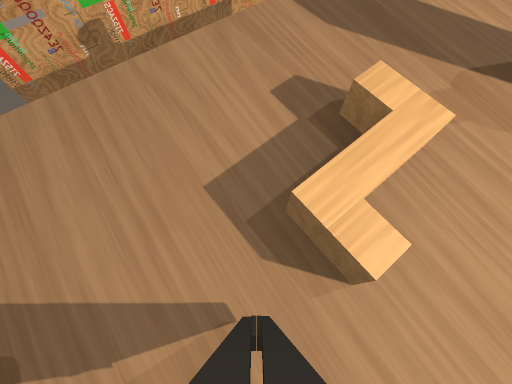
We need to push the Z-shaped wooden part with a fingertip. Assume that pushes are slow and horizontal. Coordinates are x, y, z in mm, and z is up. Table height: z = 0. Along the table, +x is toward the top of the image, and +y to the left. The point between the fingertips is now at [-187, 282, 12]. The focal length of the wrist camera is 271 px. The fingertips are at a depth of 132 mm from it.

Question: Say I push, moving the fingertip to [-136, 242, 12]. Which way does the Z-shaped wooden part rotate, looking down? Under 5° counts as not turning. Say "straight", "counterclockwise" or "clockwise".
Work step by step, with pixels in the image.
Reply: The push goes from [256, 322] to [327, 221].
In the image, it goes mostly up.
The center of mass is at [367, 165]. Projected to the push's height, it's at [364, 168].
The push's line passes through the center of mass.
Pushing up, through the center of mass, slides it with almost no turn.
Answer: straight

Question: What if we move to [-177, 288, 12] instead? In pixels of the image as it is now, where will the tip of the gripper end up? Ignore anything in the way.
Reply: [244, 300]

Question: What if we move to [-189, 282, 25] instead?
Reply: [256, 330]
